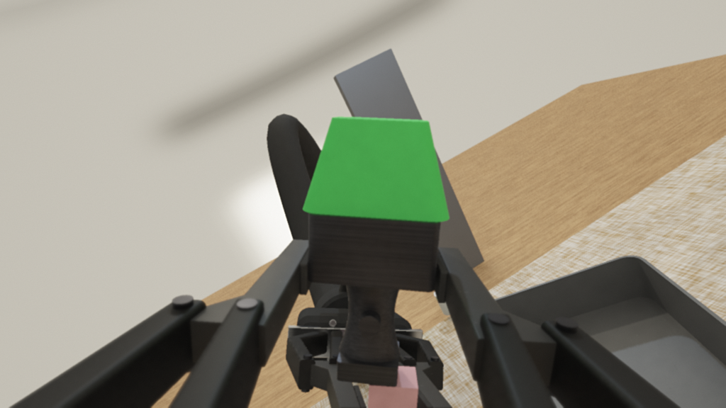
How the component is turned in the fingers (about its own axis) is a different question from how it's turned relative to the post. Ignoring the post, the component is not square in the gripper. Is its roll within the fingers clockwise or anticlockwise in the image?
Clockwise
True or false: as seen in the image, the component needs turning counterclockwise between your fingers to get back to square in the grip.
True
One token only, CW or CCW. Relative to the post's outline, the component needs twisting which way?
CCW
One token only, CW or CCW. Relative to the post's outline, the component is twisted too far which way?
CW
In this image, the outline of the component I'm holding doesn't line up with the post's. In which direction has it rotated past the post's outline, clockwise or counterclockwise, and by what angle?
Clockwise, 3.7°.
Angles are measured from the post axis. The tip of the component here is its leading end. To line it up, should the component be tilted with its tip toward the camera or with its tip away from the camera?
Tilt it 1.8° with its tip toward the camera.
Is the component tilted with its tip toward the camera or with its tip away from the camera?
It's tilted 1.8° with its tip away from the camera.
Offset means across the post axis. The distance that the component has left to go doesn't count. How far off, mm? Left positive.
9.5 mm
